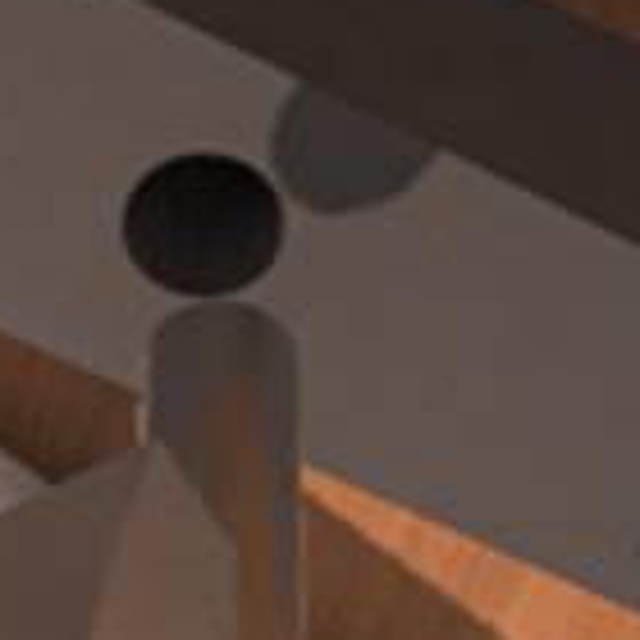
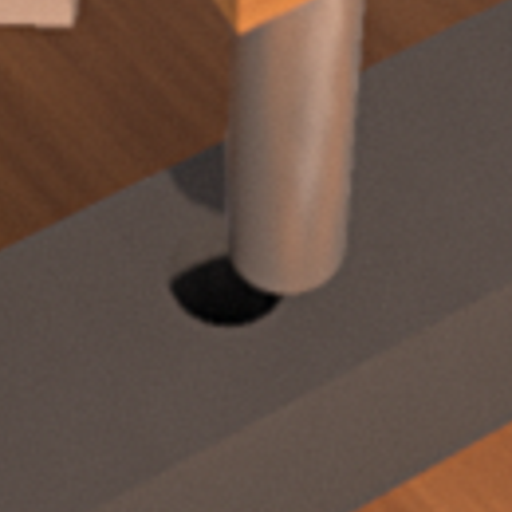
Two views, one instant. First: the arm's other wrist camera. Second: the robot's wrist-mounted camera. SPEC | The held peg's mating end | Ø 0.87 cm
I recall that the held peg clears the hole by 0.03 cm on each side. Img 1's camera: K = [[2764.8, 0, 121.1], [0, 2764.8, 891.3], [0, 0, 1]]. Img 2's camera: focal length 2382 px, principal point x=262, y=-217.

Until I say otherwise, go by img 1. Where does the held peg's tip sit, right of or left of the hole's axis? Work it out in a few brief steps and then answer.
Leading end at x=220, y=358, hole at x=203, y=226
Gap along the axis ≈ 6.6 mm
Pushed straight in, it lands at x=220, y=294
Its miss has a component of 17.7 px right
Scale that way ≈ 17.54 px/mm
Offset = 17.7 / 17.54 = 1.0 mm
Answer: Right
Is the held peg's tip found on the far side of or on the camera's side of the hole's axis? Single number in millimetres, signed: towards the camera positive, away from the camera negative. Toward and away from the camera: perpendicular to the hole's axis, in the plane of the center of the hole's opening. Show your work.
Img 1: leading end at x=220, y=358, hole at x=203, y=226
Img 2: leading end at x=286, y=246, hole at x=228, y=272
Let g be the gap along the axis, d the offset away from img 1's camera, and s the offset to the right in img 1
s ≈ 1.0 mm
In img 1 it looks 7.1 mm out along the axis: 0.51 g + 0.86 d - 0.01 s = 7.1
In img 2 it looks 1.9 mm out along the axis: 0.48 g - 0.47 d + 0.74 s = 1.9
Solving: g = 6.7 mm, d = 4.3 mm
Answer: -4.3
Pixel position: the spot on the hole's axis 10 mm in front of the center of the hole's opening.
x=202, y=323
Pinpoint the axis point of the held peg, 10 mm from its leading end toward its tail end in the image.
x=219, y=462
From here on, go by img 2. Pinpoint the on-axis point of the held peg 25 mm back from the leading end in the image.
x=293, y=55
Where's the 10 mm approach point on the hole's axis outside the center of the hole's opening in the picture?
x=228, y=204
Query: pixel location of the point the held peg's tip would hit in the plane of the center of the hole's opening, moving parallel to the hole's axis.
x=284, y=289
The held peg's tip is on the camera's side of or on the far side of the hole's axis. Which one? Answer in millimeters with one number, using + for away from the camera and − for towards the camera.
-1.4
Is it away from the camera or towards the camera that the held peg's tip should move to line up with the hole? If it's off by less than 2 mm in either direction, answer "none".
none
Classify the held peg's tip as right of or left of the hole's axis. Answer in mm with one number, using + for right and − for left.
4.3
